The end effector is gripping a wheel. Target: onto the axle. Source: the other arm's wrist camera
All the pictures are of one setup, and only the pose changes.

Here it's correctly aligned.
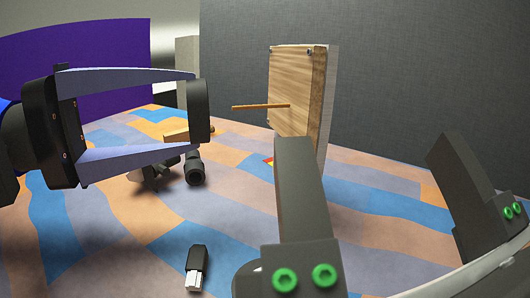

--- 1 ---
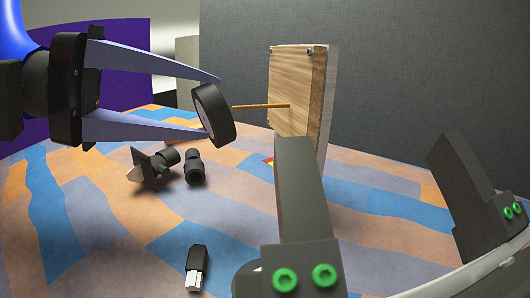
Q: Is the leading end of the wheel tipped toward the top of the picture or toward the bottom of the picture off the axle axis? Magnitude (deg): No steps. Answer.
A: up, 19.4°
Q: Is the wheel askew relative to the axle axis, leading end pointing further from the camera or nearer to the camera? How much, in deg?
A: further, 6.9°
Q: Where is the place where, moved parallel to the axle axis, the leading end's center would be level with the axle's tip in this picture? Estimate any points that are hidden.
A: (232, 110)
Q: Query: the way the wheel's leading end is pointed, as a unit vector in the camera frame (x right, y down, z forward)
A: [0.83, -0.44, 0.34]
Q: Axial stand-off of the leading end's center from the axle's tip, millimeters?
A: 9.5 mm
